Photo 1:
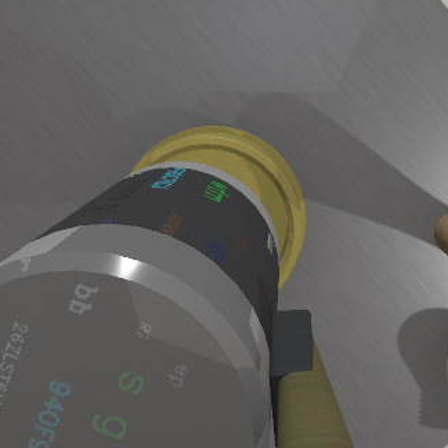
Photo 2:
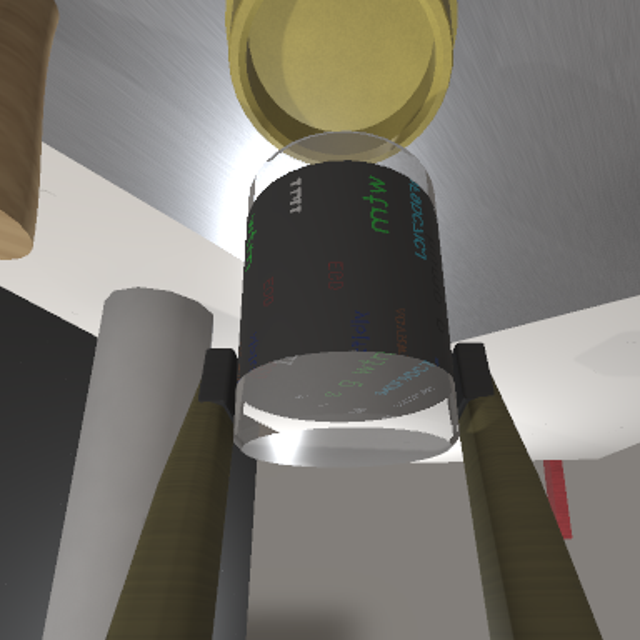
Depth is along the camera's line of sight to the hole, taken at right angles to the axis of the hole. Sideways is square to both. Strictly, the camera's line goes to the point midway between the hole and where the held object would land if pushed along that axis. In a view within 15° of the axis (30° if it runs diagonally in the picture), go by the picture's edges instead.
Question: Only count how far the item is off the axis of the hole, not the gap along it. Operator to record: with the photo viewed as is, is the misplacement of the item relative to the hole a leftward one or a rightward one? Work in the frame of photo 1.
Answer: Leftward

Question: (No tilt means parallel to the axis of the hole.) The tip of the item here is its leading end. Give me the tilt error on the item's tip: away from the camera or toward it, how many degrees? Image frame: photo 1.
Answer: Toward the camera, 2°

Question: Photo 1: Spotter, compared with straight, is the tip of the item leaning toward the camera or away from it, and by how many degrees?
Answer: Toward the camera, 2°

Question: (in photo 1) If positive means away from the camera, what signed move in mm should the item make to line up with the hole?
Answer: +3.9 mm
